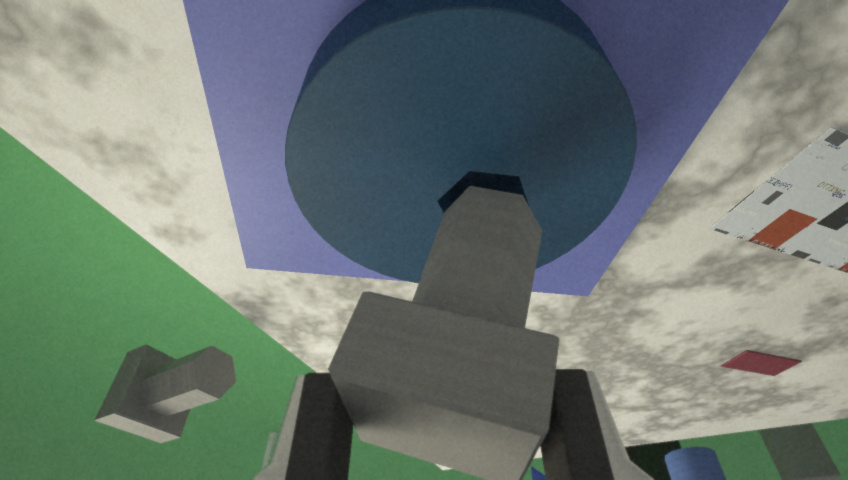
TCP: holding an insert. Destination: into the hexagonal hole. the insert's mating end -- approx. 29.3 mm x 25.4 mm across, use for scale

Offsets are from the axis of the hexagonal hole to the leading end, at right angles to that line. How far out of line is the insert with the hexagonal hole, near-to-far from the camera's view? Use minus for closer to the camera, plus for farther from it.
-6.5 mm
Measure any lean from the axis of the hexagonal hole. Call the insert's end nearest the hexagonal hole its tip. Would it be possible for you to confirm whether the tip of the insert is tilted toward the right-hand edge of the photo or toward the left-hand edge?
It is tilted toward the right-hand edge.
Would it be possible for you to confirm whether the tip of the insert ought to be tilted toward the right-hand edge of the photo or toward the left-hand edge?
It ought to be tilted toward the left-hand edge.
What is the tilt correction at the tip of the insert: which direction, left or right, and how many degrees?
Left, 17°
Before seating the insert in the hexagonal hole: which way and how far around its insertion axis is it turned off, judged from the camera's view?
counterclockwise 9°
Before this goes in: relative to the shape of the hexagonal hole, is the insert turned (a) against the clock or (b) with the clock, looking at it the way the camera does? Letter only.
a
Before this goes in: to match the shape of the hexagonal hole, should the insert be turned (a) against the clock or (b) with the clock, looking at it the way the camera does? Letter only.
b
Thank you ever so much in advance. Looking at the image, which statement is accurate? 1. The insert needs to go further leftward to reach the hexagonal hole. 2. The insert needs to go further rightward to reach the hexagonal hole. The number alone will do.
1
